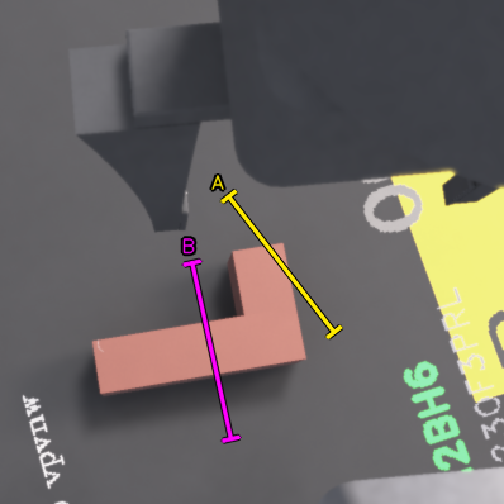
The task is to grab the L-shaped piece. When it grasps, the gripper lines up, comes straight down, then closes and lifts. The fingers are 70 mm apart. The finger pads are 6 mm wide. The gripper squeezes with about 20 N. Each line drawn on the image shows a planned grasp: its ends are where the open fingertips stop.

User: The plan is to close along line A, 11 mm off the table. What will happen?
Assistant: It slips out as the fingers close.
